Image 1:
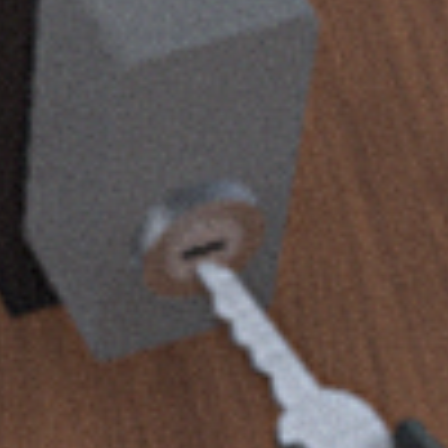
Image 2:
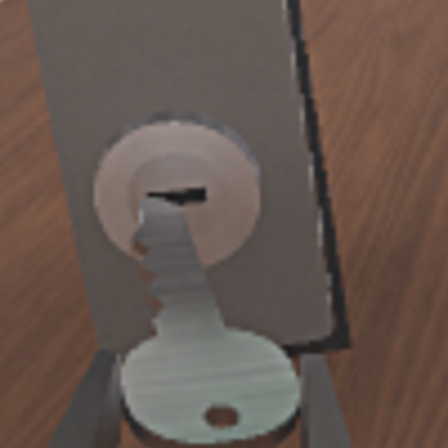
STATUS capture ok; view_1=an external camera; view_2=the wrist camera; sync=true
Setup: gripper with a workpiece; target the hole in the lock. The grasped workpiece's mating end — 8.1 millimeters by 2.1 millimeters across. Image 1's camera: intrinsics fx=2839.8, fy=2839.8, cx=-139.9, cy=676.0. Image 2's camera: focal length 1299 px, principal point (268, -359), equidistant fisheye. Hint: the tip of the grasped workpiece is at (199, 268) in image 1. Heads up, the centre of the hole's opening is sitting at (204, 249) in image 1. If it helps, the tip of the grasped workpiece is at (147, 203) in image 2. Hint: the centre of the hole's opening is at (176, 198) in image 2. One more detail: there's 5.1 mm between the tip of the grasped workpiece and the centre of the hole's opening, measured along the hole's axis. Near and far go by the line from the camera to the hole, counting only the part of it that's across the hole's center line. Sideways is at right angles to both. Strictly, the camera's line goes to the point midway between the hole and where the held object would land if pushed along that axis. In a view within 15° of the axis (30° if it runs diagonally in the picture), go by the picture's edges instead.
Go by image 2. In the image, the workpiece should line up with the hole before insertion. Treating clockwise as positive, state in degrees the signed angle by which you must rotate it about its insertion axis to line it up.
-9°
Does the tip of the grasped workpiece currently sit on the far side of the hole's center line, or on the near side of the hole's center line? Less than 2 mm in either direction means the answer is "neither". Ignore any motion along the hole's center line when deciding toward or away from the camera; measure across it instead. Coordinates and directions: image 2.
neither
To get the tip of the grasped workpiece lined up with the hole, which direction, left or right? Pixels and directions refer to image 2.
right
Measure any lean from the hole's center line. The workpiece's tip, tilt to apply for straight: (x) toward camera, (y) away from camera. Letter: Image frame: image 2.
y
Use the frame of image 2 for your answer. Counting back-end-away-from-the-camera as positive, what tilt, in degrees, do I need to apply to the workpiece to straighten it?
-9 degrees
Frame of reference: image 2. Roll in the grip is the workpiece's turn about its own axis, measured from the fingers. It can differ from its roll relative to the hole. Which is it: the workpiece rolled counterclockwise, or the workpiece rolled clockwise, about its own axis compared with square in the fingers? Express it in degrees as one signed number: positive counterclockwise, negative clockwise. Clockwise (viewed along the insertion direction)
-1
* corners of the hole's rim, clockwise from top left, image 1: (182, 251), (226, 238), (225, 247), (181, 260)
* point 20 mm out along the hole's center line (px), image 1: (253, 330)
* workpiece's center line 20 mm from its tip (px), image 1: (266, 357)
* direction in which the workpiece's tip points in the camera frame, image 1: [-0.54, -0.80, 0.27]
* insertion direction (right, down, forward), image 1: [-0.36, -0.77, 0.53]
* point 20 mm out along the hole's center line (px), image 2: (167, 257)
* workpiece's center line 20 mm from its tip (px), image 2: (175, 290)
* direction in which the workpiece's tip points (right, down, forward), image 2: [-0.25, -0.17, 0.95]
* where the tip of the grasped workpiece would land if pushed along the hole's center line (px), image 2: (150, 189)
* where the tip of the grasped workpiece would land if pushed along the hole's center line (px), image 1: (186, 247)
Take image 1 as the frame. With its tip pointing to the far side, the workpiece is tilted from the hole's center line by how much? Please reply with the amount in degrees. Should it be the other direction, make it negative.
-18
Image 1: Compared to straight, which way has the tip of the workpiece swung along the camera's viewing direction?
Toward the camera
